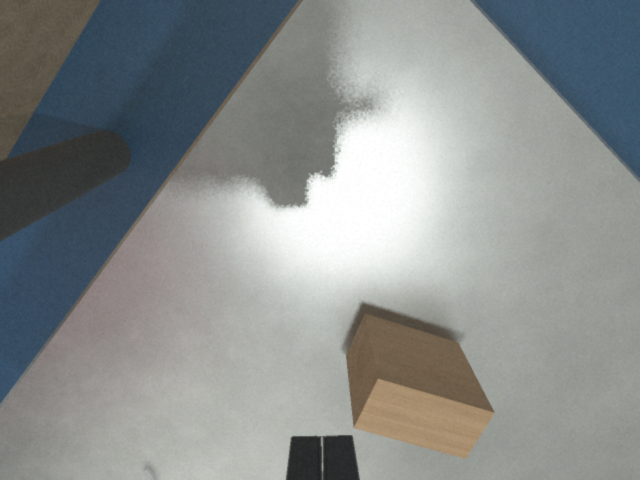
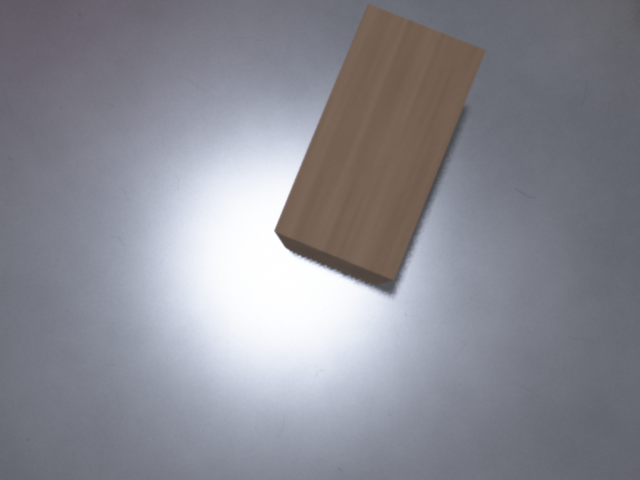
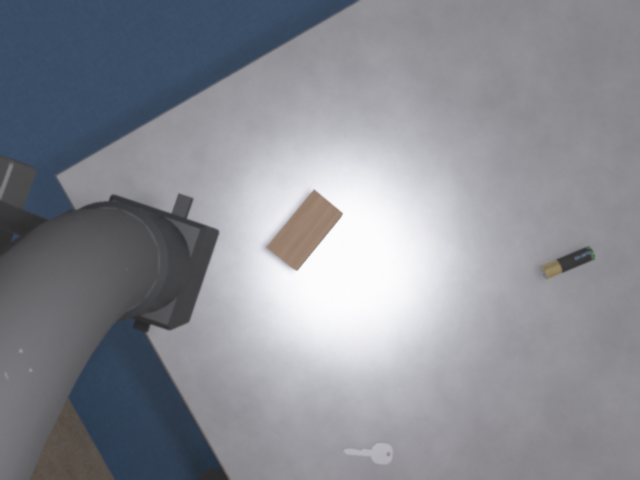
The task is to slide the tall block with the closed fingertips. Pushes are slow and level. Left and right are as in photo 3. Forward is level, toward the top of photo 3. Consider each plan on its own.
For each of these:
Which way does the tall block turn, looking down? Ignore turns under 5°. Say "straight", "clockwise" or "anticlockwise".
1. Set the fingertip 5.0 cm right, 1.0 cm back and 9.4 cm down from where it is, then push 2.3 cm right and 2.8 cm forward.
straight
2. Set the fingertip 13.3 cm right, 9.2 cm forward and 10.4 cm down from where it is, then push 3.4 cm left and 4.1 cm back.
straight
